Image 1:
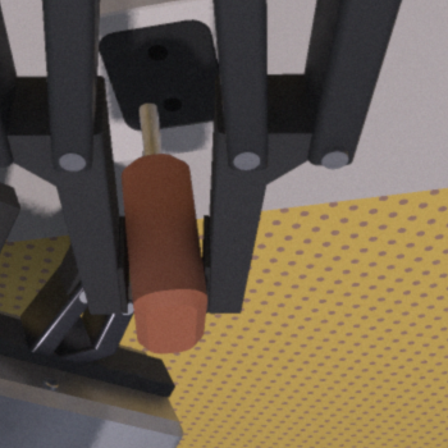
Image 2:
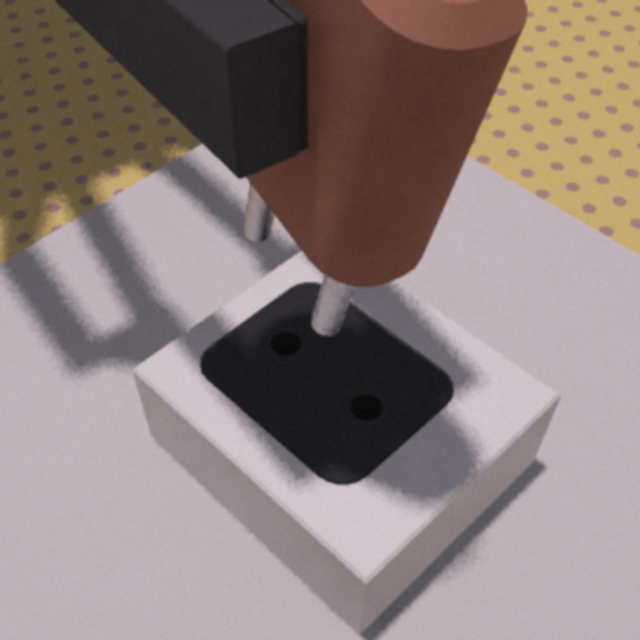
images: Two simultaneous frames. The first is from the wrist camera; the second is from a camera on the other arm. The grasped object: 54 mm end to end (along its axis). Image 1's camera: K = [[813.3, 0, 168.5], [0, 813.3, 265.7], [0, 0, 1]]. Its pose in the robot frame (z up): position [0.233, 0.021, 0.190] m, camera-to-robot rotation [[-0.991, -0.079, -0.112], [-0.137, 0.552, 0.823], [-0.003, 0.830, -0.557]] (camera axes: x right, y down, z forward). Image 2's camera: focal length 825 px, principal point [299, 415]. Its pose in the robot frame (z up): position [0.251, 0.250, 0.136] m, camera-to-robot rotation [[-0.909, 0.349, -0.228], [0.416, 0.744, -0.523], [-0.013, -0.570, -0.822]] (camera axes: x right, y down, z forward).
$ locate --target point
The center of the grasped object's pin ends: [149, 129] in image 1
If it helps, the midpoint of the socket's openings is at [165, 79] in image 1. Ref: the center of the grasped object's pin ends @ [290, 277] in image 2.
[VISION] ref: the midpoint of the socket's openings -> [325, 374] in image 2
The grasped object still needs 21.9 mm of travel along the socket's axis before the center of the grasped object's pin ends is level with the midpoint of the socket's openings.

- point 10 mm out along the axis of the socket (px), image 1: [165, 106]
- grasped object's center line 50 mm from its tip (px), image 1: [169, 314]
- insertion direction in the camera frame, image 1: [0.00, -0.83, 0.56]
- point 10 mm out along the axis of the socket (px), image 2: [326, 335]
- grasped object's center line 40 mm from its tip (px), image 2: [348, 35]
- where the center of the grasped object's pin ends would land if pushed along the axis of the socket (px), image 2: [293, 369]
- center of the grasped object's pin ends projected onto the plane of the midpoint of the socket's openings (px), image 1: [150, 69]
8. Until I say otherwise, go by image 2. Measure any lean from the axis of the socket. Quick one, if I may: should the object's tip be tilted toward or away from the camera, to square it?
Toward
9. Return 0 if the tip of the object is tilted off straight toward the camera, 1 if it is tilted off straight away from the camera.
1
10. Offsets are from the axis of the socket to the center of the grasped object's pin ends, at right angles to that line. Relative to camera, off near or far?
Far
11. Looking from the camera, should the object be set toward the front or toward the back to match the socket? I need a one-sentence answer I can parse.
It should be set toward the front.
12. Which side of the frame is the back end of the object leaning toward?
Right
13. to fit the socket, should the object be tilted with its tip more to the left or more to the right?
right
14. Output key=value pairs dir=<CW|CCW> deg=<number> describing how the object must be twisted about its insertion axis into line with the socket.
dir=CCW deg=11
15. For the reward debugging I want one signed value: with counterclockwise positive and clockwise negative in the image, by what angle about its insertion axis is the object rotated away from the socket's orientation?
-11°
